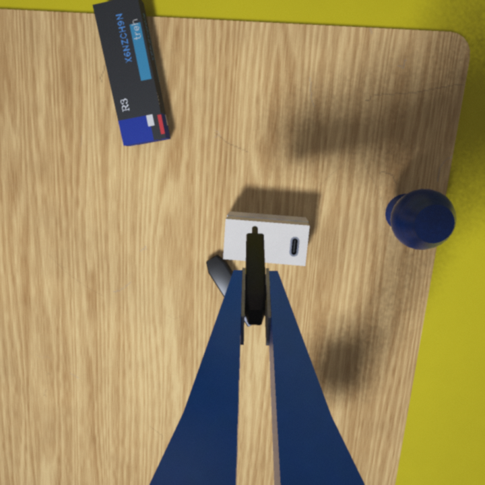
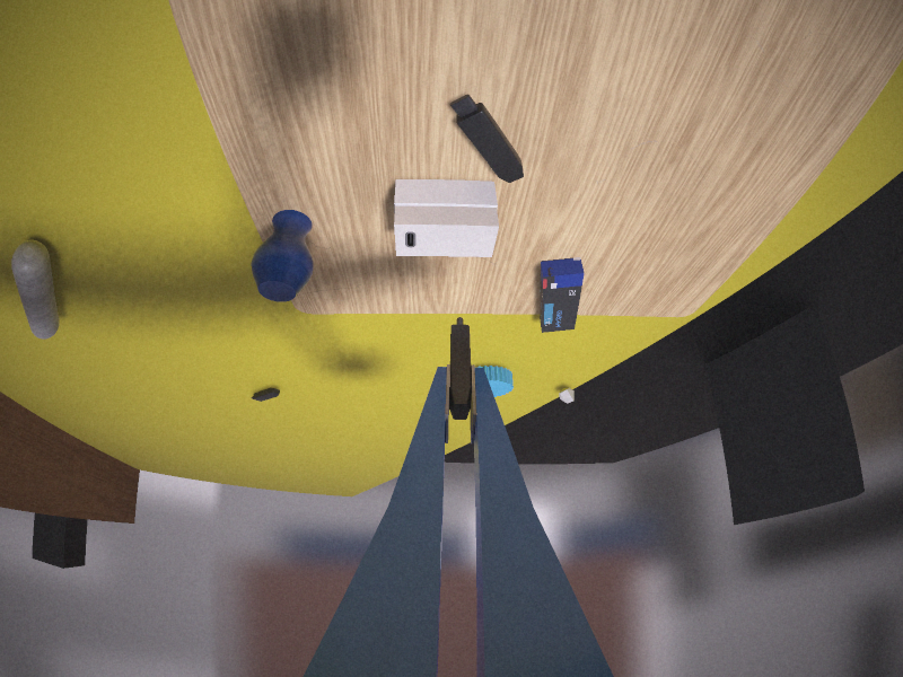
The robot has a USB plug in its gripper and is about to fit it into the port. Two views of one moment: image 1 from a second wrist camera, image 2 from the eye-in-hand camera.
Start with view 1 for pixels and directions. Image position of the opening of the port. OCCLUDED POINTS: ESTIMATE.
(294,246)
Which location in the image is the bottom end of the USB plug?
(254,233)
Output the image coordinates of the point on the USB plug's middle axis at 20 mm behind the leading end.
(254,264)
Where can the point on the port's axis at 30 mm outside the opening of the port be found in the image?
(298,261)
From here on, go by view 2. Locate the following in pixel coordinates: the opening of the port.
(410,239)
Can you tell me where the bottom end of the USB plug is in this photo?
(459,325)
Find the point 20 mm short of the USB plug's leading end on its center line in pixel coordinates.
(460,357)
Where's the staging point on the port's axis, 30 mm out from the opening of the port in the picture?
(409,300)
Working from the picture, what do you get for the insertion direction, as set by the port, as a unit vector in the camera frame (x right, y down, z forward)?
[-0.02, -0.90, 0.43]
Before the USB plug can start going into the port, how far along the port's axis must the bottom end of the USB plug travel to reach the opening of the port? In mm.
34.5 mm
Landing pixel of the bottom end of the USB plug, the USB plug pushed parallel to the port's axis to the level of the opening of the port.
(456,256)
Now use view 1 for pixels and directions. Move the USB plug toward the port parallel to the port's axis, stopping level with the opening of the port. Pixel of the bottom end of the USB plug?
(256,221)
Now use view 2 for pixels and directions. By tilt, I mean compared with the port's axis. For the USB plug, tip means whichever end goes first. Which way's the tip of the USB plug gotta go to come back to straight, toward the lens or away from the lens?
Toward
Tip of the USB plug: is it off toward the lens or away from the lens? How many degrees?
Away from the lens, 26°
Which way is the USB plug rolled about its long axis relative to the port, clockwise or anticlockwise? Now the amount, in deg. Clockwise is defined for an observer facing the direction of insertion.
3° anticlockwise
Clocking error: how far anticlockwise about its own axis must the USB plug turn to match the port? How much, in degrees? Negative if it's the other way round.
-3
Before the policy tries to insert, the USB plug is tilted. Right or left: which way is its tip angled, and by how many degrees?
Right, 3 degrees
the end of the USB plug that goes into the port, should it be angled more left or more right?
left
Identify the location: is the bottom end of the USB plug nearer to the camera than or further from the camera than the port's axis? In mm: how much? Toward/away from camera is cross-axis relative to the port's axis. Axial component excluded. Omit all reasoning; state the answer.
12.1 mm further
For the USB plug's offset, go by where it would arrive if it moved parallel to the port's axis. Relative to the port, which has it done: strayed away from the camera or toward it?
away
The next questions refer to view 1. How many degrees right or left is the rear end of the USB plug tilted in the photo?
2° right.
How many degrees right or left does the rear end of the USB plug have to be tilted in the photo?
2° left.
